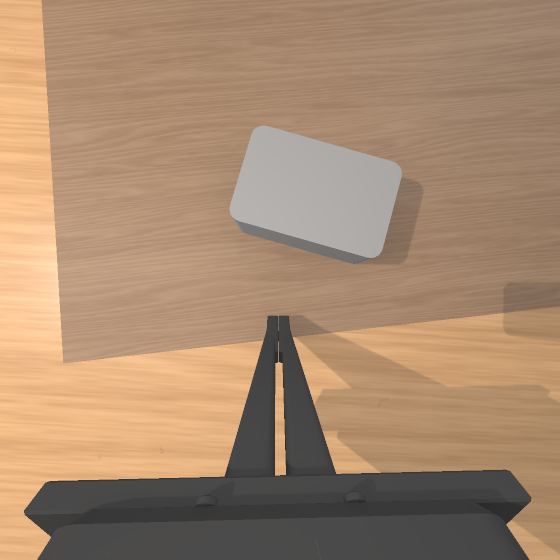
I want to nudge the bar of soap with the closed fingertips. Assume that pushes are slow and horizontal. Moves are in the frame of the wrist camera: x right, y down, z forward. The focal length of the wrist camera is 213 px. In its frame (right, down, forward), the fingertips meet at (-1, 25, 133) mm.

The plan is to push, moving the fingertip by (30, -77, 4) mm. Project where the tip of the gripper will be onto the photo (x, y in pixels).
(325, 199)

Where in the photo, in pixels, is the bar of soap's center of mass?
(312, 200)

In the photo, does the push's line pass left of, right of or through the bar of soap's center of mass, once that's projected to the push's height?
Right of it

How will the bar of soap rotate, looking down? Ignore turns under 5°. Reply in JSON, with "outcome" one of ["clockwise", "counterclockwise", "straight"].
{"outcome": "counterclockwise"}

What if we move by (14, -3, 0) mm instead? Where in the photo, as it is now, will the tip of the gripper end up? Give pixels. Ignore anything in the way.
(300, 316)

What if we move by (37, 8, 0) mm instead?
(338, 333)

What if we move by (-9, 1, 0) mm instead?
(264, 323)
